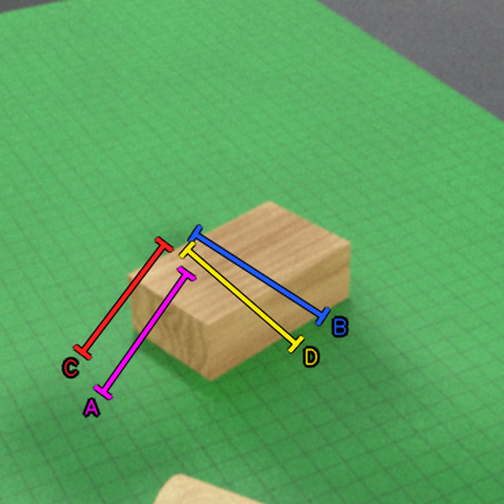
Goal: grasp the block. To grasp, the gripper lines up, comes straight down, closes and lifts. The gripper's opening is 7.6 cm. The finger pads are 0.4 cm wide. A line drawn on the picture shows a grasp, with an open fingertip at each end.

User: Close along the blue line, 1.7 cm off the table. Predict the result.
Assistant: It's held firmly, and lifts cleanly.
